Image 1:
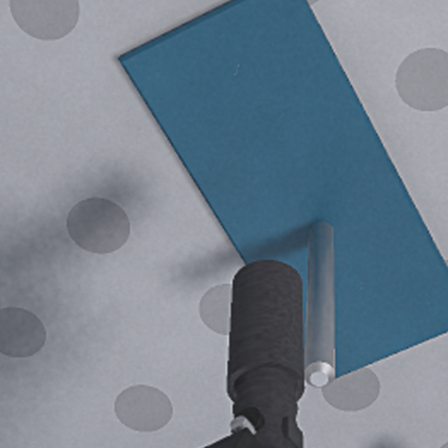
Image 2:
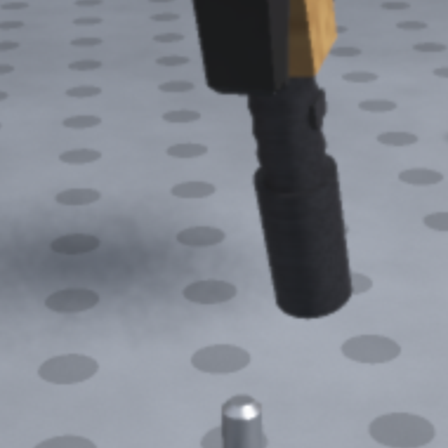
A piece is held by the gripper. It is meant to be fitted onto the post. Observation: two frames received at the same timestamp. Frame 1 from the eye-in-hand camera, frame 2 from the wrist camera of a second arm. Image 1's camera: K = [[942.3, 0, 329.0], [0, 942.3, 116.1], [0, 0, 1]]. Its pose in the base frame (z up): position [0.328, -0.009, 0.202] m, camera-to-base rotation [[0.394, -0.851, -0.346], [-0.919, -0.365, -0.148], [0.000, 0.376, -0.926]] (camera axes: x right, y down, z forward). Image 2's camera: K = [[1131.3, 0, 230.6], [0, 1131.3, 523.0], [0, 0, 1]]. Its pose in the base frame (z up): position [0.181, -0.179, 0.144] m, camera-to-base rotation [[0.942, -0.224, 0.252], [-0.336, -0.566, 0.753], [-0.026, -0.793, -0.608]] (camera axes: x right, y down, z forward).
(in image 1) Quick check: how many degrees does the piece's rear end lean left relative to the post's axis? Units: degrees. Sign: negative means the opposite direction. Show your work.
Leading end at [267, 283]
30 mm back along its center line: [264, 437]
If it were straight, that would be at [254, 399]
The difference has a component of 11.7 px right
At about 7.07 px/mm, that's 11.7 / 7.07 = 1.7 mm
Its rear end leans asin(1.7 / 30) = 3° that way, so its leading end points left
Answer: -3

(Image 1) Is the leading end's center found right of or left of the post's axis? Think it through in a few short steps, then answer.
Leading end at [267, 283], post at [319, 379]
Gap along the axis ≈ 5.0 mm
Pushed straight on, it lands at [269, 268]
Its miss has a component of 56.3 px left
Scale that way ≈ 5.6 px/mm
Offset = 56.3 / 5.6 = 10.1 mm
Answer: left

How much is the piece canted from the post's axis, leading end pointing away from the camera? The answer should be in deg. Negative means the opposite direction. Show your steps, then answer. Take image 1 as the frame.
If it were straight, the piece would be seen about 32° from end-on
It's seen about 46° from end-on
Its rear end leans 46 - 32 = 14° away from the camera, so its leading end points toward the camera
Answer: -14

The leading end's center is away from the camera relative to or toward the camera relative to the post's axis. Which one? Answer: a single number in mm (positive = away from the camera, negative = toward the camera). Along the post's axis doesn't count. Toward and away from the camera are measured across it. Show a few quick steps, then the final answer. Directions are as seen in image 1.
Image 1: leading end at [267, 283], post at [319, 379]
Image 2: leading end at [313, 295], post at [241, 400]
Let g be the gap along the axis, d the offset away from image 1's camera, and s the offset to the right in image 1
s ≈ -10.1 mm
In image 1 it looks -15.4 mm out along the axis: 0.61 g + 0.79 d + 0.04 s = -15.4
In image 2 it looks 15.8 mm out along the axis: 0.85 g - 0.33 d - 0.4 s = 15.8
Solving: g = 5.0 mm, d = -22.8 mm
Answer: -22.8

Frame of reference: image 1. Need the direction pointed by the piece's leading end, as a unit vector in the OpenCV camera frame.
[-0.04, -0.59, 0.81]

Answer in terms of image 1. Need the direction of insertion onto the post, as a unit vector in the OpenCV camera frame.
[0.00, -0.38, 0.93]

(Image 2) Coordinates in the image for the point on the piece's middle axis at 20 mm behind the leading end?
[296, 182]

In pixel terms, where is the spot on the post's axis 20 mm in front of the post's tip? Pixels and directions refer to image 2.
[238, 268]

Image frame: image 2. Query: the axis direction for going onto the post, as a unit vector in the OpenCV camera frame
[0.03, 0.79, 0.61]

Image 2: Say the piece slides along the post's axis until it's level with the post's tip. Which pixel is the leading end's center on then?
[313, 324]

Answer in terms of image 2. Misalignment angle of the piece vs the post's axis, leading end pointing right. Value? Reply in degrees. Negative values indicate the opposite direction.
8
